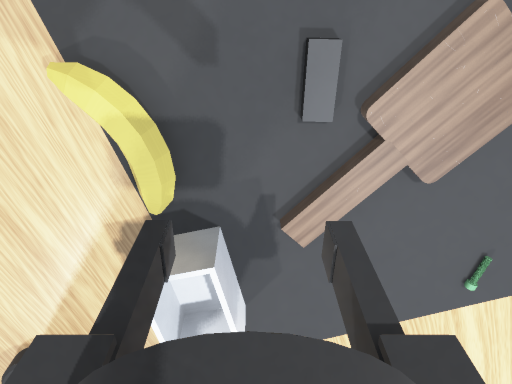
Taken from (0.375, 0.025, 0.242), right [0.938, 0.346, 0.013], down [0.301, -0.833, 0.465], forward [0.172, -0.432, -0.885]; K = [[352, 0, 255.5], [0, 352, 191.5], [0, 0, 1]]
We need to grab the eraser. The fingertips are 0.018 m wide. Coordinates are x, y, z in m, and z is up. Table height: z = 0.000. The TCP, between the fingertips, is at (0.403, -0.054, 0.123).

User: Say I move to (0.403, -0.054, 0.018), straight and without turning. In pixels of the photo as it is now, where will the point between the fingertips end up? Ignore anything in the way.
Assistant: (249, 147)

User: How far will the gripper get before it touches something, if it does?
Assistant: All the way
